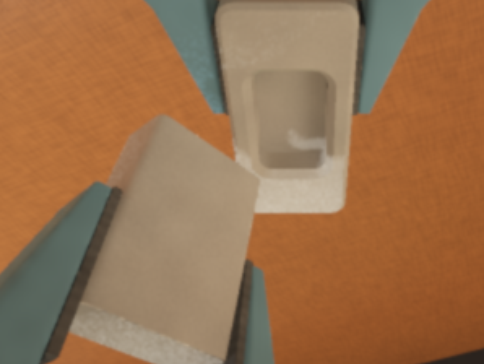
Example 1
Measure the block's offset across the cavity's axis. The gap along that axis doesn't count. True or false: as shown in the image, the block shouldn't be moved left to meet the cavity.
True
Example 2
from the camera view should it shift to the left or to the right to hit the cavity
to the right
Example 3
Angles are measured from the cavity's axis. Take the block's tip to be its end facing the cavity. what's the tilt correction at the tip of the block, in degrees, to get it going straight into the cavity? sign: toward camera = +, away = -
-5°
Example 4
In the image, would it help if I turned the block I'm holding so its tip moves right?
No
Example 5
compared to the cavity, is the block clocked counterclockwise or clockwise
counterclockwise
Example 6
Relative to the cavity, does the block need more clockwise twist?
Yes.
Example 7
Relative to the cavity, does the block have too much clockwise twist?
No.
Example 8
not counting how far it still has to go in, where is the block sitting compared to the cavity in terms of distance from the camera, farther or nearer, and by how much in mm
farther, 5.6 mm
